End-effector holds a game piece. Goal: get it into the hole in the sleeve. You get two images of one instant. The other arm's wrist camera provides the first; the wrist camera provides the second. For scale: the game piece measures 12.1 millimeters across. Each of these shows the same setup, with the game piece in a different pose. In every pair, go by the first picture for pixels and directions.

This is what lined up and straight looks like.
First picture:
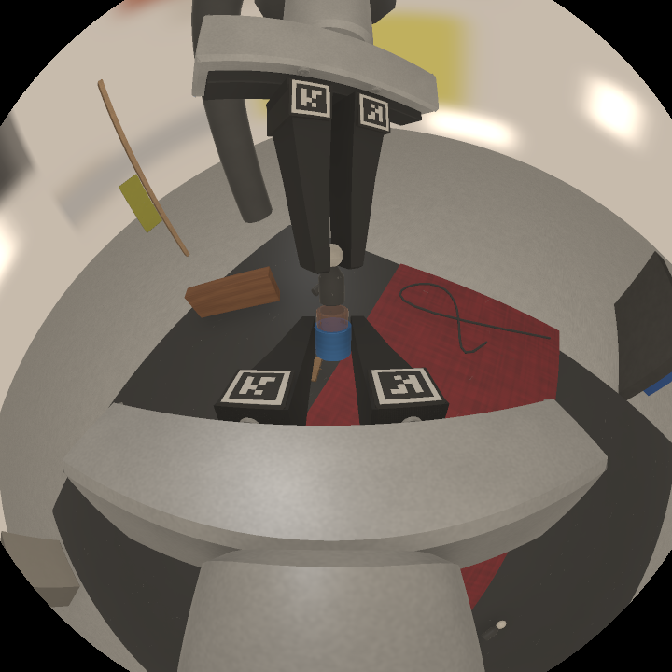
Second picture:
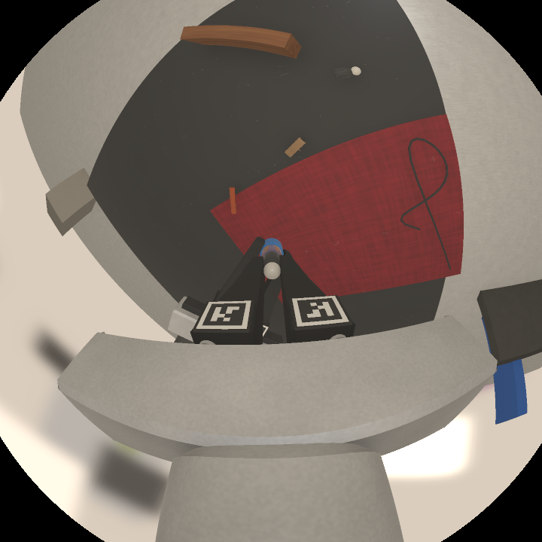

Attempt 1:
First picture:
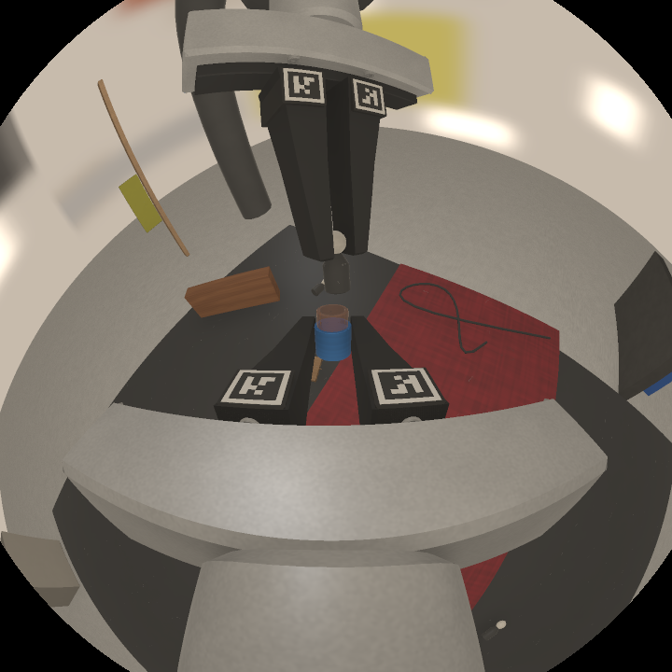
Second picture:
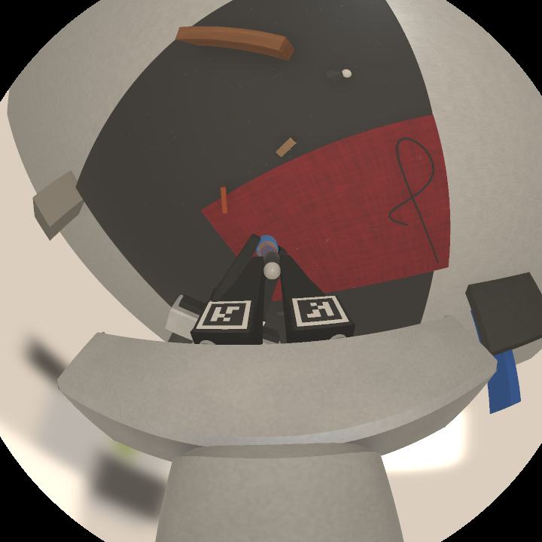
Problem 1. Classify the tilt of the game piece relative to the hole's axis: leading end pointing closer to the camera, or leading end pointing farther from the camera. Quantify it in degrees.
Farther, 2 degrees

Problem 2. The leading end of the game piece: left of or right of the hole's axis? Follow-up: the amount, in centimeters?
Right, 0.28 cm

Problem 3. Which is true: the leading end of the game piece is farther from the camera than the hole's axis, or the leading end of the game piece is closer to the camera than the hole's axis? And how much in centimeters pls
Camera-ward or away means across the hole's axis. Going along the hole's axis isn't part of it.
Closer, 0.01 cm

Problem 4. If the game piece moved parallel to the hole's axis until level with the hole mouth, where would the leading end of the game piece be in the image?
x=338, y=309

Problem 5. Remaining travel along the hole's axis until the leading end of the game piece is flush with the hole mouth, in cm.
1.00 cm

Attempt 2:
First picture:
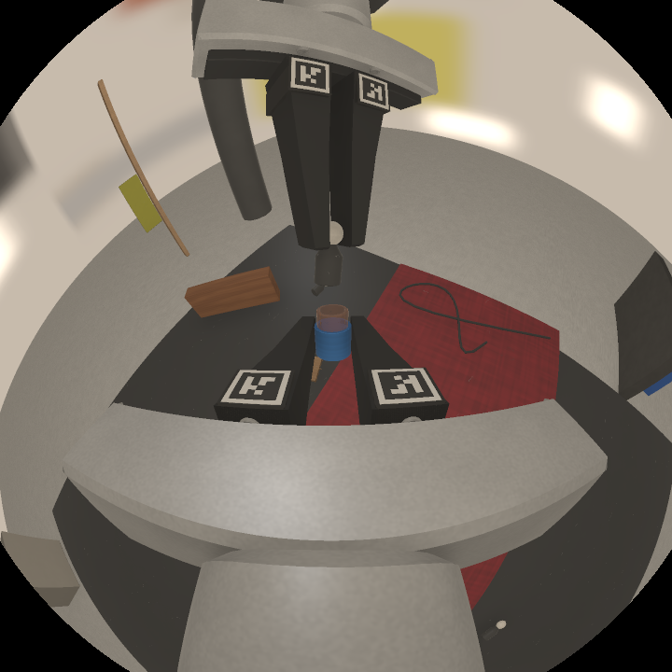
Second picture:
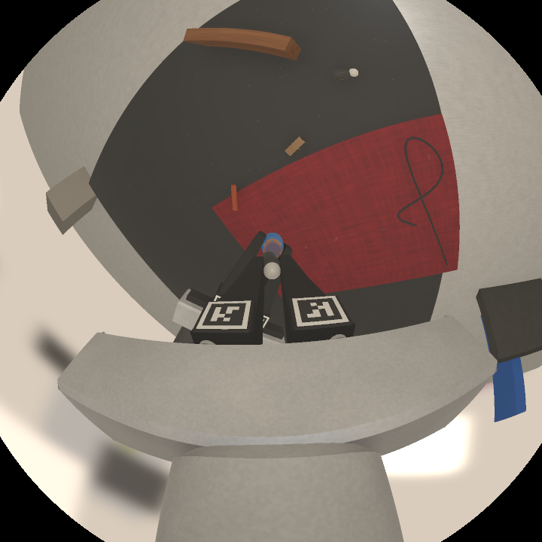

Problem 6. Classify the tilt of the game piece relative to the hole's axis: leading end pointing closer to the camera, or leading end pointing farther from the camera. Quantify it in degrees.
Closer, 3 degrees

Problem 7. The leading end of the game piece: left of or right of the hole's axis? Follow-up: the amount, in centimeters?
Left, 0.19 cm

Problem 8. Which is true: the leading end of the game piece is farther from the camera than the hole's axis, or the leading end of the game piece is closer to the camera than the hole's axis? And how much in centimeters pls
Closer, 0.34 cm

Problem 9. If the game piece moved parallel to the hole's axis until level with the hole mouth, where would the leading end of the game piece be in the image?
x=328, y=312

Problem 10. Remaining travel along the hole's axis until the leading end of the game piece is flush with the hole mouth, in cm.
1.44 cm
